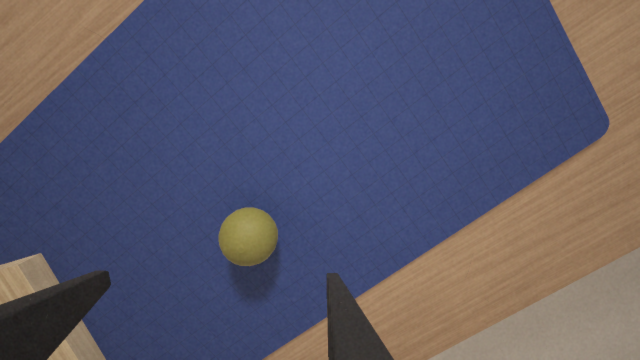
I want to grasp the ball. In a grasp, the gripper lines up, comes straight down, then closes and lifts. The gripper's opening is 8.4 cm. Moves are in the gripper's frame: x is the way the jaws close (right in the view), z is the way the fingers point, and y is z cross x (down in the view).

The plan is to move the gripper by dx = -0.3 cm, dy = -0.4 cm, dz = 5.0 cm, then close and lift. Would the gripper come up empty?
Yes.

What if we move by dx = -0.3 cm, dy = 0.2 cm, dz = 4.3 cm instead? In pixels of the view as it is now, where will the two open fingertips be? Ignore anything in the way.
(163, 233) and (318, 235)

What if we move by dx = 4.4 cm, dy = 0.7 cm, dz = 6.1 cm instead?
(258, 229) and (396, 231)

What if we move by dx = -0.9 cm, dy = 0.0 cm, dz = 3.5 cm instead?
(142, 237) and (307, 239)

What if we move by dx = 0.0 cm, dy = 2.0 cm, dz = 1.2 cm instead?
(137, 300) and (325, 302)
